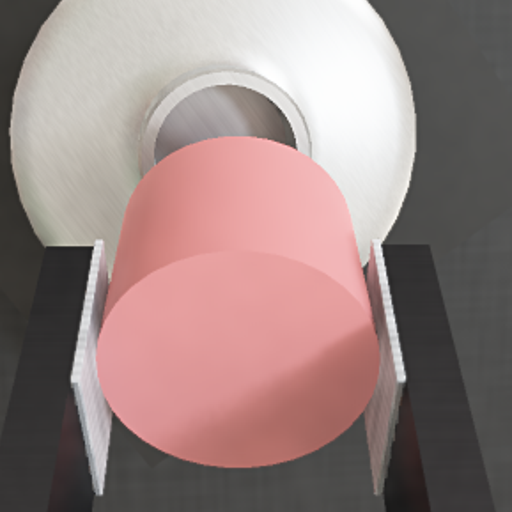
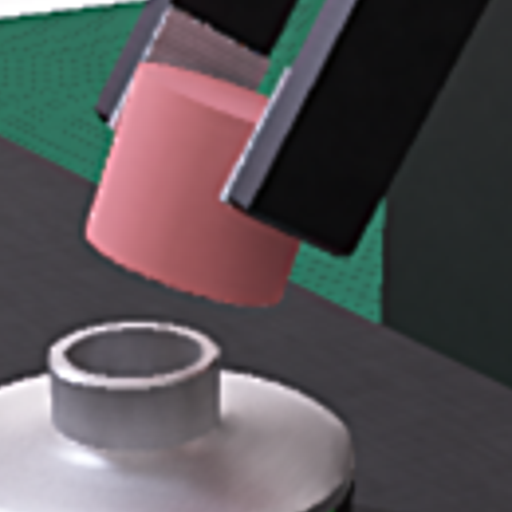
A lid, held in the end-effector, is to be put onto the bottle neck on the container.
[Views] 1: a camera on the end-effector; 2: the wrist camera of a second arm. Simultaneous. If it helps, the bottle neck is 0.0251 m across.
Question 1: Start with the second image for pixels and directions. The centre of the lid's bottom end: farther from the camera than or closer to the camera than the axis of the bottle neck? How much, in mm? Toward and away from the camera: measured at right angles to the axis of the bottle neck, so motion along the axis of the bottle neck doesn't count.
4.7 mm farther

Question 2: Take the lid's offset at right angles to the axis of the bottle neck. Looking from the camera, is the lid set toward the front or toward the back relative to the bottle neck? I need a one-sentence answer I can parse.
It is set toward the back.

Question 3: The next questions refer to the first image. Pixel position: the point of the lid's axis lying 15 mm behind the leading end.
[237, 308]

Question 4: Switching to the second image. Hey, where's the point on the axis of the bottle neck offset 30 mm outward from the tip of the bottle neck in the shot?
[127, 150]

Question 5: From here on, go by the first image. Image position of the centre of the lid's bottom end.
[237, 237]

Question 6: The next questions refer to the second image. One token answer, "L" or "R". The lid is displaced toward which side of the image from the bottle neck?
R

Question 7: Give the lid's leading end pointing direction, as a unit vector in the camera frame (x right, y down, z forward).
[-0.33, 0.88, 0.35]

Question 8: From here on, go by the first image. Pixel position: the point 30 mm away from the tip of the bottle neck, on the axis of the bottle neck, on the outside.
[251, 199]

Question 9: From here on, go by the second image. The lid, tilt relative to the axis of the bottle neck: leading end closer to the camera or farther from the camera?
Closer

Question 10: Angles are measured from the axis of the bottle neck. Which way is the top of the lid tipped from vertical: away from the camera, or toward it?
away

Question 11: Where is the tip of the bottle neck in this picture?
[133, 352]

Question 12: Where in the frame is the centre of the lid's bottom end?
[183, 266]

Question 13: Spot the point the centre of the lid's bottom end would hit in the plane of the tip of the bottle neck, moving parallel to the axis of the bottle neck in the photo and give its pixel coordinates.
[185, 339]

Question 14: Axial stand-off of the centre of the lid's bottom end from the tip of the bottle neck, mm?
11.4 mm

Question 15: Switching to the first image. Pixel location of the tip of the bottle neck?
[226, 156]

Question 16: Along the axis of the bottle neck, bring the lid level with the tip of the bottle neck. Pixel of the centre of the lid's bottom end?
[228, 217]

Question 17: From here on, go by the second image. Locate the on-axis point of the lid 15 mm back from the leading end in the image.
[216, 168]

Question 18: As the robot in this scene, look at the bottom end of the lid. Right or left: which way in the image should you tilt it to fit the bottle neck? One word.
right

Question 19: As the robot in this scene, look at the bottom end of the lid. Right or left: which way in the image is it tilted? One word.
left

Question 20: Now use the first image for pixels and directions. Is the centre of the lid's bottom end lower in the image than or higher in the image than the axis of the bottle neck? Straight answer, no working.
Lower

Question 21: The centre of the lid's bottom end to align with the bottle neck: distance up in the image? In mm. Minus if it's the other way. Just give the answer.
8.9
